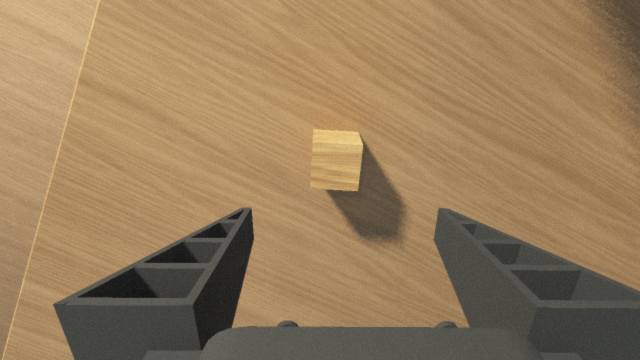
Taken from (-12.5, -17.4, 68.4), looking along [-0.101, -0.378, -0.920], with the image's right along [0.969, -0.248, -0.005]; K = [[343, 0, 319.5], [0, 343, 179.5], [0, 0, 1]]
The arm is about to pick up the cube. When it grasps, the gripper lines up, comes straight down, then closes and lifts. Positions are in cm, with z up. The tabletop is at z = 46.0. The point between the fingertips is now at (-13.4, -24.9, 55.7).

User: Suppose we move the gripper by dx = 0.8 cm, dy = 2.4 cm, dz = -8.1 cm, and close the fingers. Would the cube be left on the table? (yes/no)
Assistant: yes
